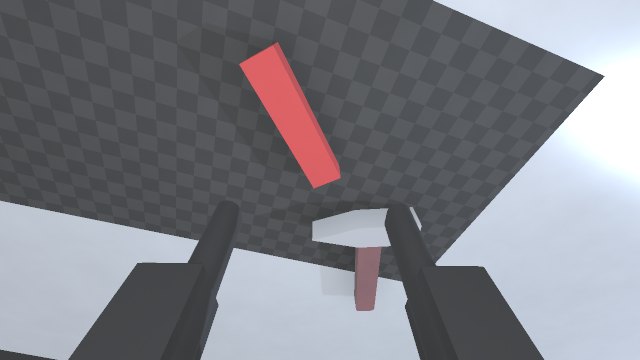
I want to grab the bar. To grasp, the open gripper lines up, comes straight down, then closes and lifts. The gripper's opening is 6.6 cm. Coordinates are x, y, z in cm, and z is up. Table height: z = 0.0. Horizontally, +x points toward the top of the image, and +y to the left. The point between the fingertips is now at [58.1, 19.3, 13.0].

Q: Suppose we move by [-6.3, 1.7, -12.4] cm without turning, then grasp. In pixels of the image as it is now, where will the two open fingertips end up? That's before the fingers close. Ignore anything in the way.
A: [266, 178] and [331, 179]

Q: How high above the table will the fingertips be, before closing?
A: 0.6 cm

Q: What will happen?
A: A finger catches its edge, and pushes it aside.

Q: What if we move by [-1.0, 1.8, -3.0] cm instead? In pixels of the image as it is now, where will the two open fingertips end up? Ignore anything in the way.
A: [226, 192] and [340, 193]

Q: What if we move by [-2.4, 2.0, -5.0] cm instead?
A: [236, 191] and [333, 193]

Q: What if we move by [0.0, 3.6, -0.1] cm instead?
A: [163, 212] and [307, 214]

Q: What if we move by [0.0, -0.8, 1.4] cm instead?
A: [251, 237] and [411, 239]

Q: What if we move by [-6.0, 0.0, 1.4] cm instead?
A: [254, 313] and [375, 314]

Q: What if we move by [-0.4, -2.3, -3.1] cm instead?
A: [297, 183] and [412, 185]

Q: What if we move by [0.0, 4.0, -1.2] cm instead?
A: [168, 197] and [301, 200]

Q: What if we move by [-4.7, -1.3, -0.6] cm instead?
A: [281, 267] and [393, 268]
